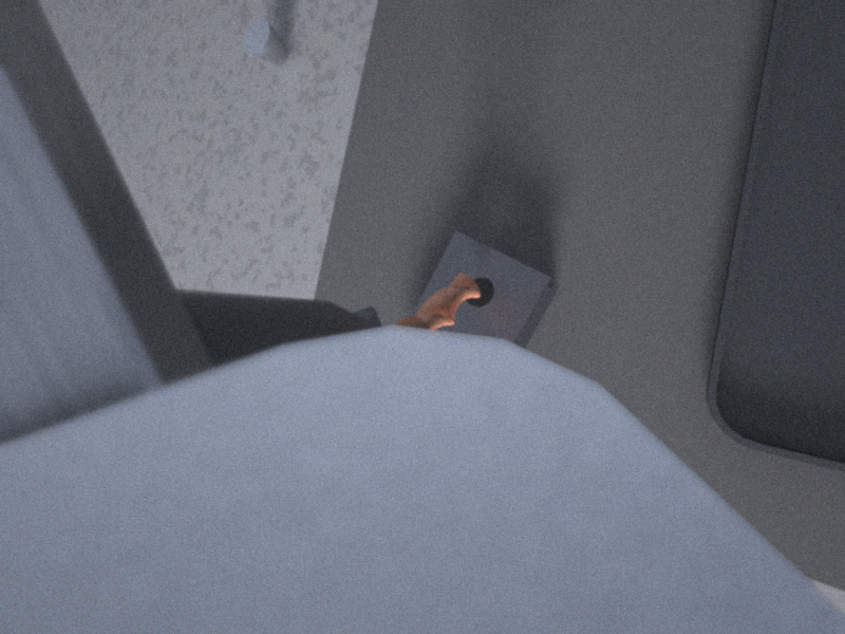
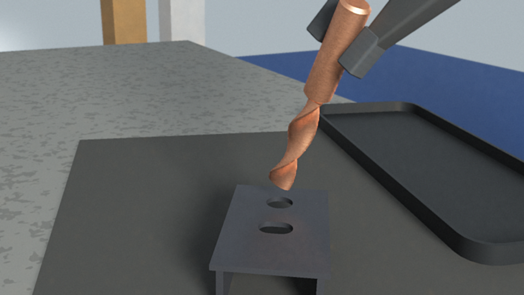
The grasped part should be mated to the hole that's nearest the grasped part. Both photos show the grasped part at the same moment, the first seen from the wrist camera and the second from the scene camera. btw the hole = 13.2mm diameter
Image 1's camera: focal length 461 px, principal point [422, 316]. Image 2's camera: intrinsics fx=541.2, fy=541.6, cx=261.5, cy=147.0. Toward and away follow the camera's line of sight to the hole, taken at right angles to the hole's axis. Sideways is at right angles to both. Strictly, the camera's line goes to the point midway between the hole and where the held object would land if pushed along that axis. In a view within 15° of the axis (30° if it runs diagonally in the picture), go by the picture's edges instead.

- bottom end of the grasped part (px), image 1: [468, 285]
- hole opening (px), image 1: [479, 291]
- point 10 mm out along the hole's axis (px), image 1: [469, 287]
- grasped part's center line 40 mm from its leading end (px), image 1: [432, 318]
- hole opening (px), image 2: [279, 202]
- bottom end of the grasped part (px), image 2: [279, 182]
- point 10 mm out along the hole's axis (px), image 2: [280, 183]
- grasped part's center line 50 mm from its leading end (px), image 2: [313, 103]
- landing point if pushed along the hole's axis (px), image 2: [278, 201]
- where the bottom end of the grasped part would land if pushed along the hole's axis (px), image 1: [478, 289]
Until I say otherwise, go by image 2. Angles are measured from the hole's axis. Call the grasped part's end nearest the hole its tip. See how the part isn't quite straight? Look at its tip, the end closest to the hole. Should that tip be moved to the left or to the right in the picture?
Right
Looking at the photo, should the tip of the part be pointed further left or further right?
It should be pointed further right.
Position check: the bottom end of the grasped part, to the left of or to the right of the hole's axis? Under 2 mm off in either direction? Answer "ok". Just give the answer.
ok
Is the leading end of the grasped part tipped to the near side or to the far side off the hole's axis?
far side
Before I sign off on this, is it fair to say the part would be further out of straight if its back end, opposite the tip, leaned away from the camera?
No
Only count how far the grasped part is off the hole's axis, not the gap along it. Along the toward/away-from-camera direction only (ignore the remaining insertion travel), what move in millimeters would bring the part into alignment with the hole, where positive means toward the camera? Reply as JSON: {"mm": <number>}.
{"mm": 0.8}
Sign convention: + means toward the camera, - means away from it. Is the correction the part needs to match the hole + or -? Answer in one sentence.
The correction is +.
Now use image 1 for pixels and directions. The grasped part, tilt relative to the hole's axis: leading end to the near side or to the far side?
far side
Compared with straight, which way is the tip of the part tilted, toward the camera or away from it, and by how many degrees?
Away from the camera, 15.2°
